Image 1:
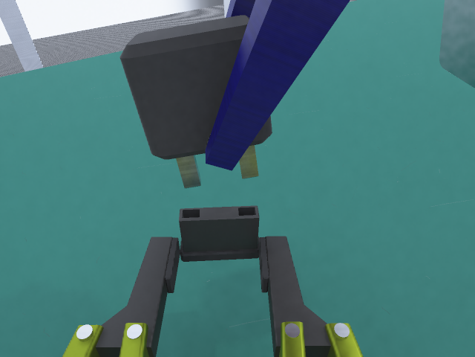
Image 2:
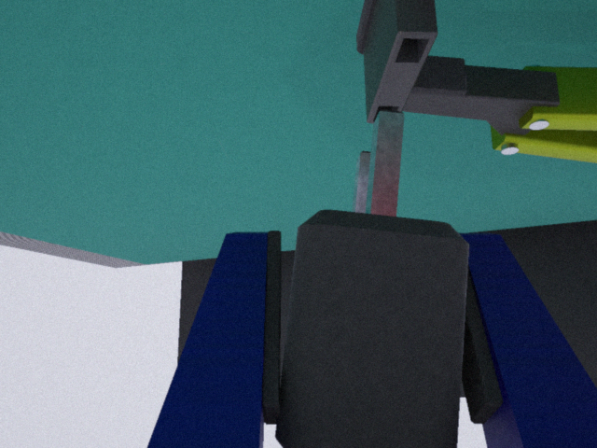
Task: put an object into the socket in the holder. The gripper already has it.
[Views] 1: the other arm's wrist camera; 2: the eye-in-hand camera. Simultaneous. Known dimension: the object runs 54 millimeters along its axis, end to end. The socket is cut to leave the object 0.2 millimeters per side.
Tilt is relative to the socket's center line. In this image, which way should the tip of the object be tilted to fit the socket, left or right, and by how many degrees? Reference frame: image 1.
Left, 8 degrees

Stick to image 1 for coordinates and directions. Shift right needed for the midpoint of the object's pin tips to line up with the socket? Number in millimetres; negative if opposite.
-1.4

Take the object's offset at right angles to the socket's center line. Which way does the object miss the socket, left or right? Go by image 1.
right

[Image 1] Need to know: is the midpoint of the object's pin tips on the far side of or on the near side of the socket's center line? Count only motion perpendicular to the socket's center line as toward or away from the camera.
far side

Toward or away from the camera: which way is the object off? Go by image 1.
Away from the camera

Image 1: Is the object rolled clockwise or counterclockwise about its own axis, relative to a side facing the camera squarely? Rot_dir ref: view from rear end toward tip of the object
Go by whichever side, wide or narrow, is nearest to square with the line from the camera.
clockwise

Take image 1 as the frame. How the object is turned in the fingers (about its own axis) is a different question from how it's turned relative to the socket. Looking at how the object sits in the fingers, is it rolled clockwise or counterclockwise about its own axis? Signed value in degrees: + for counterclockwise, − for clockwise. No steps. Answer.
0

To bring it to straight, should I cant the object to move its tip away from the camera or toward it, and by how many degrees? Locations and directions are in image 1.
Tip away from the camera, 6°

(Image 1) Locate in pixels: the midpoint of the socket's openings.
(219, 212)

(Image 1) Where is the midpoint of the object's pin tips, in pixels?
(221, 180)

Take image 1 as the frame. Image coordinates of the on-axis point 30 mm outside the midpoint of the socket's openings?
(216, 148)

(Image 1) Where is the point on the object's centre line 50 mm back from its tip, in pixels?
(192, 42)

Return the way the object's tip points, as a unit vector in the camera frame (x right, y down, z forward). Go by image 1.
[0.15, 0.83, 0.54]

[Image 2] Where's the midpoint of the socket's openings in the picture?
(397, 85)

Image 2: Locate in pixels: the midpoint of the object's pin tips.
(377, 138)

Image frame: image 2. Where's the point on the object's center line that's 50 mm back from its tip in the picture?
(352, 416)

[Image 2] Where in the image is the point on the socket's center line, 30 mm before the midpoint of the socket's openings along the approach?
(407, 232)

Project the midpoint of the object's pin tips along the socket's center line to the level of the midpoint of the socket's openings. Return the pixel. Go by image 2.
(374, 81)

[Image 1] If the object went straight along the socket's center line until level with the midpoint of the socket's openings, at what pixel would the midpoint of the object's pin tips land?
(222, 203)
